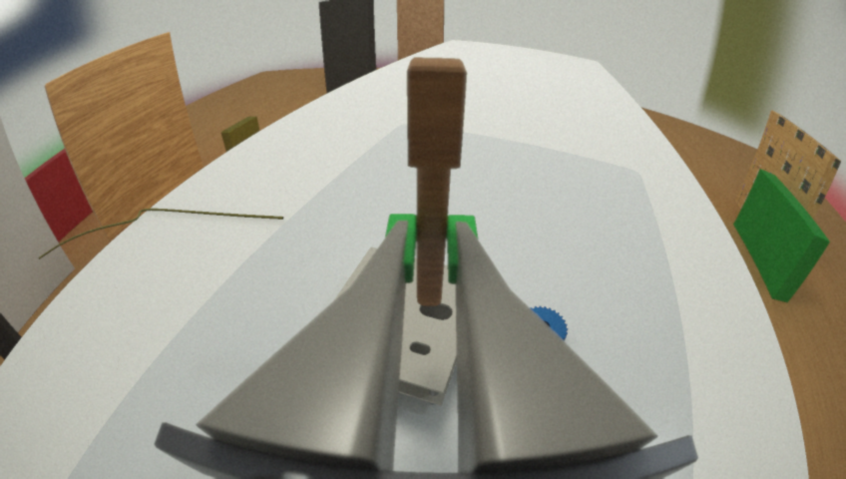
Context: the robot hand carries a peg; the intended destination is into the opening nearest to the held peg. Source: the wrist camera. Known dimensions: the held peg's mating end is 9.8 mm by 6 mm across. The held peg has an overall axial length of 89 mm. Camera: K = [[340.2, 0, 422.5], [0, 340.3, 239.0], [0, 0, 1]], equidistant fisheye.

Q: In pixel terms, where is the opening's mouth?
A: x=420, y=348
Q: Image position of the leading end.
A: x=429, y=299
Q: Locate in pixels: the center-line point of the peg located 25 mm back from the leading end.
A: x=430, y=253
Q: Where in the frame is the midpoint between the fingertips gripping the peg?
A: x=431, y=223
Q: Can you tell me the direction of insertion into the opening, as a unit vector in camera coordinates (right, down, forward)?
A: [0.00, 0.77, 0.64]
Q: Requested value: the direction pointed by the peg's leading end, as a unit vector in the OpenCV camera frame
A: [-0.01, 0.76, 0.65]
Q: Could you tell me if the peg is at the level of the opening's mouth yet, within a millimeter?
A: No
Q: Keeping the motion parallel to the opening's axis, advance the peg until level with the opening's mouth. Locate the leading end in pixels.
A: x=428, y=344
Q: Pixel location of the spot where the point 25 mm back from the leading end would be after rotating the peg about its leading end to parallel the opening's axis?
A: x=430, y=253
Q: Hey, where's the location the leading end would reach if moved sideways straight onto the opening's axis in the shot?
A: x=419, y=304
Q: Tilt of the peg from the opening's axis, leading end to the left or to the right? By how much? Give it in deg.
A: 0°
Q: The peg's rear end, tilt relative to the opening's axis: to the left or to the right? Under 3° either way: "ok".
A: ok
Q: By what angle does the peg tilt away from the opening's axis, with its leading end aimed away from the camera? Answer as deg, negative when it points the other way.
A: 1
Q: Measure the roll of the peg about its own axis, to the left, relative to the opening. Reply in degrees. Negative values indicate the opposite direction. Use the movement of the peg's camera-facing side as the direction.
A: -17
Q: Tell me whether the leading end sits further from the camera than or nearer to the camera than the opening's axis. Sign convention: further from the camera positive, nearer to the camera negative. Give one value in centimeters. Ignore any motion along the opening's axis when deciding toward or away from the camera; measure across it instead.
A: 0.22
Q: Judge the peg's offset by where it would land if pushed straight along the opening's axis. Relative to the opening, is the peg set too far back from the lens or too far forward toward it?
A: Too far back from the lens, 2.2 mm.
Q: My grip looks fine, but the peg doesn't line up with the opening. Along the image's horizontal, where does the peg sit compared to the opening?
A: To the right of it.
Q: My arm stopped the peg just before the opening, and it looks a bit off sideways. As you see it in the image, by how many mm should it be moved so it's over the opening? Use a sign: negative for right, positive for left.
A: +3.7 mm
